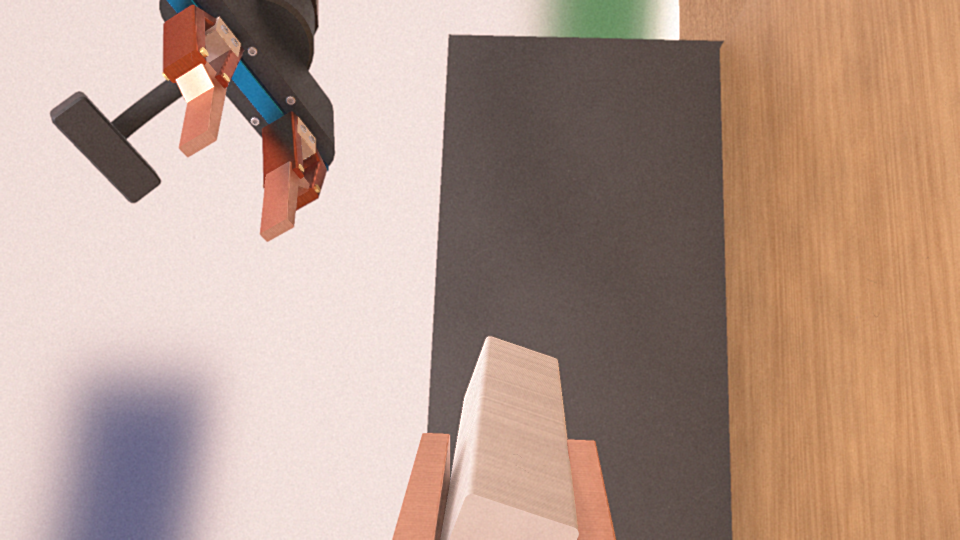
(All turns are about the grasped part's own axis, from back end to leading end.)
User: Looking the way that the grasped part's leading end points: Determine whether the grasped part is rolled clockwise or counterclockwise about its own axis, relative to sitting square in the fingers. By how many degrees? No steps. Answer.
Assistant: clockwise, 17°
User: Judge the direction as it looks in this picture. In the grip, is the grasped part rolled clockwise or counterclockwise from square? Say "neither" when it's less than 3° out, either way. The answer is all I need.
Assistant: clockwise
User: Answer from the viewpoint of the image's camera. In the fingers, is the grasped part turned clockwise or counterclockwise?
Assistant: clockwise
